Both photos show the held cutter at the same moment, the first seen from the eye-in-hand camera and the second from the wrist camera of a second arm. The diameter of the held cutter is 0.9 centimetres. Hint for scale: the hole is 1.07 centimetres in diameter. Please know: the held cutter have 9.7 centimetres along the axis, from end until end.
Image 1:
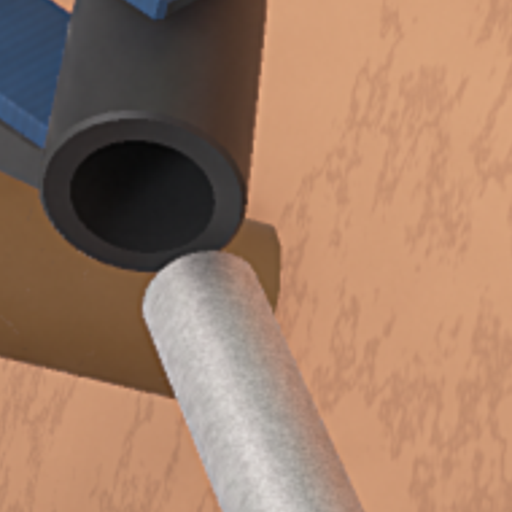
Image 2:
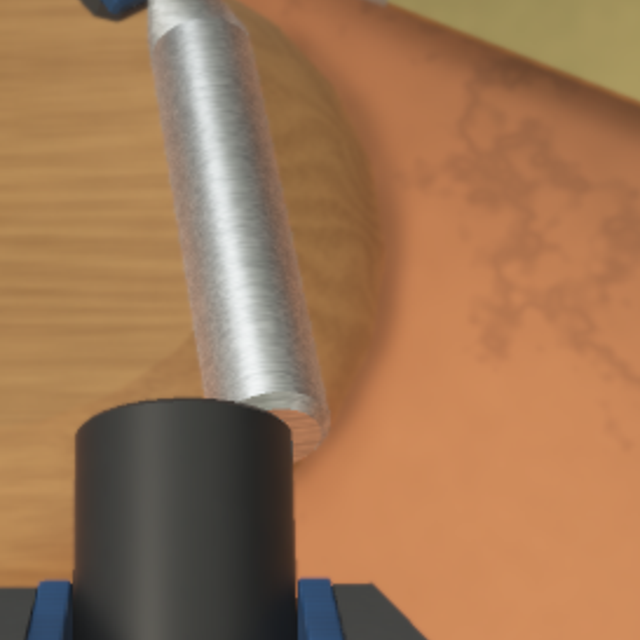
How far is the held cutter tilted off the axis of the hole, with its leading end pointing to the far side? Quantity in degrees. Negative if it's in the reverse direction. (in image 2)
-19
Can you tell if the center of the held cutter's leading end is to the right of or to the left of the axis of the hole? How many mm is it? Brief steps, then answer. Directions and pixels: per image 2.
Leading end at (272, 439), hole at (183, 432)
Gap along the axis ≈ 1.4 mm
Pushed straight in, it lands at (273, 457)
Its miss has a component of 89.1 px right
Scale that way ≈ 13.8 px/mm
Offset = 89.1 / 13.8 = 6.5 mm
So: 6.5 mm right
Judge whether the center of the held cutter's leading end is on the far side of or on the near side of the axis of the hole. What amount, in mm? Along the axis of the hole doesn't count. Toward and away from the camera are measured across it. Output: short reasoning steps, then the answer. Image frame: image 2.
Image 2: leading end at (272, 439), hole at (183, 432)
Image 1: leading end at (198, 291), hole at (142, 197)
Let g be the gap along the axis, d the offset away from image 2's camera, and s the offset to the right in image 2
s ≈ 6.5 mm
In image 2 it looks -0.6 mm out along the axis: 0.95 g - 0.33 d + 0.01 s = -0.6
In image 1 it looks 5.2 mm across the axis (right is positive): 0.99 d - 0.11 s = 5.2
Solving: g = 1.4 mm, d = 6.0 mm
So: 6.0 mm to the far side
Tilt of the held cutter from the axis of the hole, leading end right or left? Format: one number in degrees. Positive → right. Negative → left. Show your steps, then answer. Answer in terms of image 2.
Leading end at (272, 439)
30 mm back along its center line: (220, 157)
If it were straight, that would be at (263, 82)
The difference has a component of 43.4 px left
At about 12.25 px/mm, that's 43.4 / 12.25 = 3.5 mm
Its back end leans asin(3.5 / 30) = 7° that way, so its leading end points right
So: 7
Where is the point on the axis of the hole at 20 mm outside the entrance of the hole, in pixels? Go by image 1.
(114, 383)
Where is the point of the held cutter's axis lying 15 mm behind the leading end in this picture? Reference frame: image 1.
(253, 419)
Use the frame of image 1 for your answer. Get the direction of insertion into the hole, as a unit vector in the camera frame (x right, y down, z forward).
[-0.01, -0.71, 0.71]
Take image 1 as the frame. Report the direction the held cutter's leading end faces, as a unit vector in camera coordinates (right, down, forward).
[-0.35, -0.66, 0.67]
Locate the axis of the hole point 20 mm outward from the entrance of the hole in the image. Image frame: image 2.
(181, 179)
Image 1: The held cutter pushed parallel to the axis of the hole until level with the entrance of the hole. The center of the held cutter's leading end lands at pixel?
(199, 279)
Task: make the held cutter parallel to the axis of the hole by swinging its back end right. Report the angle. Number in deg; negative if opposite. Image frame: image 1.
-19
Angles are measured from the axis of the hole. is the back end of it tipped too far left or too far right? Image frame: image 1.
right
